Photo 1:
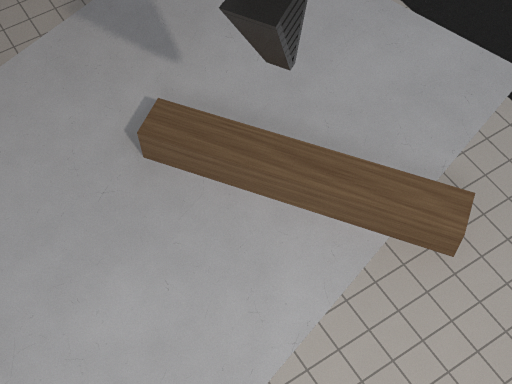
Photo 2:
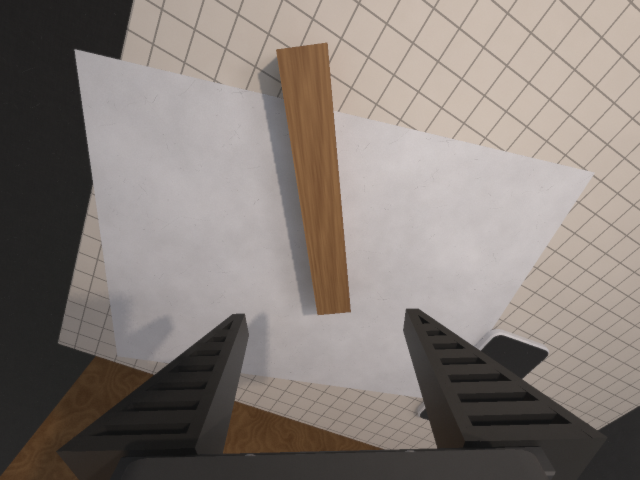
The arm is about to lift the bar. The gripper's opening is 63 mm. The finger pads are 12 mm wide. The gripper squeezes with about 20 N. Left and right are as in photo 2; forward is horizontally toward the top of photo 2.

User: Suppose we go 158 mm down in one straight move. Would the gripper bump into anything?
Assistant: Yes.
